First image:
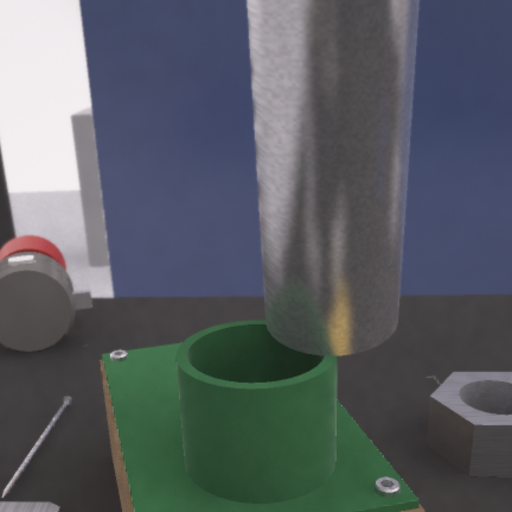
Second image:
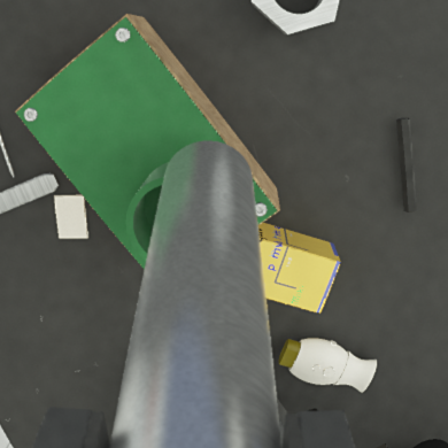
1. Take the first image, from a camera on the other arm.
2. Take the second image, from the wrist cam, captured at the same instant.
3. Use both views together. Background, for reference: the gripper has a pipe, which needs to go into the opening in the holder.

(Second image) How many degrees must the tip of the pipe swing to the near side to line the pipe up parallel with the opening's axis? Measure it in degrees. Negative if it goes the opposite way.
-9
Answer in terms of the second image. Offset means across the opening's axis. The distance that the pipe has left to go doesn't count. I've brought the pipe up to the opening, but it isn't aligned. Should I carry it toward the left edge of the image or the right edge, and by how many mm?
The left edge, 6.5 mm
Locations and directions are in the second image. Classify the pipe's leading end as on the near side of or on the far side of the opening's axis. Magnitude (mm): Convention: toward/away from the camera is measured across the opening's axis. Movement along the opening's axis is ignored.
Near side, 21.5 mm
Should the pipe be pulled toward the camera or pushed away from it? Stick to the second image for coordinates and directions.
pushed
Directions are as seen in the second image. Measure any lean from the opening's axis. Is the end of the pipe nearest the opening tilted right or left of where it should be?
left
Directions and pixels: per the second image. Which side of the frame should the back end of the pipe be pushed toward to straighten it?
Left
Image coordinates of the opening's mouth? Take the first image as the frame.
[255, 351]
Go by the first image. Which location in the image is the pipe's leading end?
[330, 317]
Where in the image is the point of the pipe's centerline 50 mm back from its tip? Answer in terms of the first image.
[331, 123]
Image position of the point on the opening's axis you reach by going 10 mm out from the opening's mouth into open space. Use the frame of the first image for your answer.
[254, 313]
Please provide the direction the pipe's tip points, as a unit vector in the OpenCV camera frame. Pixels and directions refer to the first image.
[0.12, 0.81, 0.57]
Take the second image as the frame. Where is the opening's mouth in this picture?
[175, 225]
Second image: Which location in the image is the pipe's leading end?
[208, 182]
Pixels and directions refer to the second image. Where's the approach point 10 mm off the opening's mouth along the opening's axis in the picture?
[171, 233]
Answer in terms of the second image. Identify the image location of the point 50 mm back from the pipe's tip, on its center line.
[204, 252]
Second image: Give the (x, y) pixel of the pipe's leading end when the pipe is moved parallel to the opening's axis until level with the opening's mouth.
[208, 180]
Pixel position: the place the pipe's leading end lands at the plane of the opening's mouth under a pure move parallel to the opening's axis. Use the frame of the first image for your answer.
[330, 329]
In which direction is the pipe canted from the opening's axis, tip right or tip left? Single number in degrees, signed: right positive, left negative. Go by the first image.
1
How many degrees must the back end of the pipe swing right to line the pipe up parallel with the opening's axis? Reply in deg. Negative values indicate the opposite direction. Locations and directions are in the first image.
1
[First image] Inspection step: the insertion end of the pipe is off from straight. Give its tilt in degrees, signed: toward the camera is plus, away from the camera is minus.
-11°
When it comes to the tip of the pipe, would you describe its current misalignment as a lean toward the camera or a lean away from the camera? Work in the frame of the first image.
Away
